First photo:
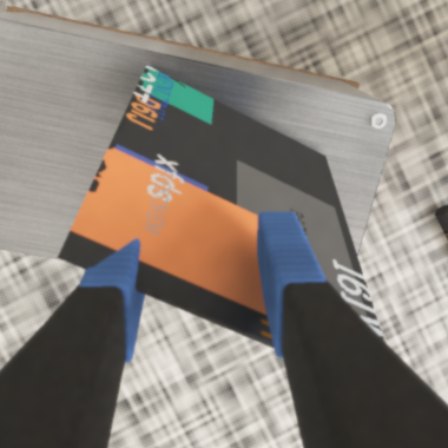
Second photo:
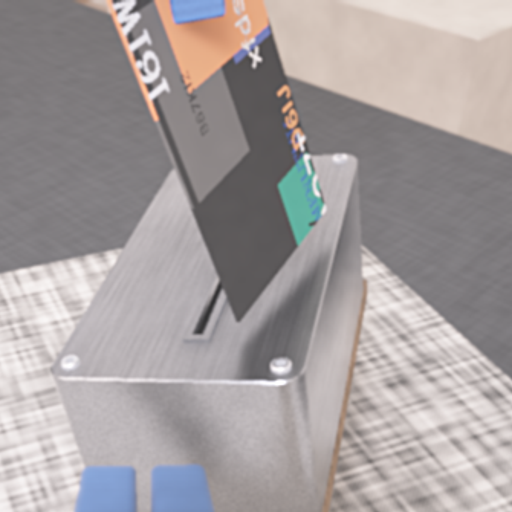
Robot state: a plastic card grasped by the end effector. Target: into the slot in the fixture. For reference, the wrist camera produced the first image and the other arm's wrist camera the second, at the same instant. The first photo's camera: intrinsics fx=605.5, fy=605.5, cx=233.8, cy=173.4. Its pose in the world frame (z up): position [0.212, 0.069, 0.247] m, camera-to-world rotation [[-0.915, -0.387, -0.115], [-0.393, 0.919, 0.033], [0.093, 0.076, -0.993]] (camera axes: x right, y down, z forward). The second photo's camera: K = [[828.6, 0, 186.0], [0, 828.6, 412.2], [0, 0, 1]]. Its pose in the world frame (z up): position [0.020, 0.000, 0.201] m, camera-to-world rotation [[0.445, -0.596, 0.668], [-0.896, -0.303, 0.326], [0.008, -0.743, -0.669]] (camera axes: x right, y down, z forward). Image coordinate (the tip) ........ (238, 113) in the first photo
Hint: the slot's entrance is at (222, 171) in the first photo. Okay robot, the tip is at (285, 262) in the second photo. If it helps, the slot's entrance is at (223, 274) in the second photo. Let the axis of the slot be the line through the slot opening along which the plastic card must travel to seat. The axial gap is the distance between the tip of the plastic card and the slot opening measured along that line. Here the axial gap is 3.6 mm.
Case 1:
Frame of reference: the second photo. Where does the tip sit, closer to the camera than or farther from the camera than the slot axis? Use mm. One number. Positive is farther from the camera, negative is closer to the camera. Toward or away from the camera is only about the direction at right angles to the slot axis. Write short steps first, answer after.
The second photo: tip at (285, 262), slot at (223, 274)
The first photo: tip at (238, 113), slot at (222, 171)
Let g be the gap along the axis, d the offset away from the second photo's camera, and s the offset to the right in the second photo
s ≈ 16.6 mm
In the second photo it looks 0.2 mm out along the axis: 0.87 g + 0.49 d - 0.02 s = 0.2
In the first photo it looks 6.4 mm across the axis (right is positive): -1.0 d + 0.07 s = 6.4
Solving: g = 3.6 mm, d = -5.2 mm
=> -5.2
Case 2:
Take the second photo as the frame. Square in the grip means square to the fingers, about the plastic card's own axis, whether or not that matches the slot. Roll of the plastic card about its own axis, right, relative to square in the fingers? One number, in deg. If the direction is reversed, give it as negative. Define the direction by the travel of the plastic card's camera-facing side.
-27
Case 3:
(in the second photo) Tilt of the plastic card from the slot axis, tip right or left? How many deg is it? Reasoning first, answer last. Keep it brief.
Tip at (285, 262)
50 mm back along its center line: (219, 74)
If it were straight, that would be at (262, 66)
The difference has a component of 43.3 px left
At about 4.47 px/mm, that's 43.3 / 4.47 = 9.7 mm
Its tail end leans asin(9.7 / 50) = 11° that way, so its tip points right
=> right, 11°
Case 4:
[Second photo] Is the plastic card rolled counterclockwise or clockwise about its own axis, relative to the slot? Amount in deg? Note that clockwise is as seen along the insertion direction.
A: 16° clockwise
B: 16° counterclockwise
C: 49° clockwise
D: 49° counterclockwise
A
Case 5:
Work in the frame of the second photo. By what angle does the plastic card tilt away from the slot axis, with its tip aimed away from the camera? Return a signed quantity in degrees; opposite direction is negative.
-4
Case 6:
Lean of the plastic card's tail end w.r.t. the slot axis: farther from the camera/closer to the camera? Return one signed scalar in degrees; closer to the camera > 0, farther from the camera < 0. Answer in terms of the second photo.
-4
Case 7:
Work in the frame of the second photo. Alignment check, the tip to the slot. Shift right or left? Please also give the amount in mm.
left, 16.6 mm
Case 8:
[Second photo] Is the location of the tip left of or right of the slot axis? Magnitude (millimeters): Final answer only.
right, 16.6 mm
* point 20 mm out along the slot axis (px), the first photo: (224, 192)
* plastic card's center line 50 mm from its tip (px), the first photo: (239, 205)
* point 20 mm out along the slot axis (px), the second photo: (211, 206)
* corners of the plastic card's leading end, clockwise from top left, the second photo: (322, 213), (325, 212), (242, 319), (239, 319)
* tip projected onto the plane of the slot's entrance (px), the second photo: (286, 274)
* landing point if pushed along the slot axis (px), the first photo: (237, 111)
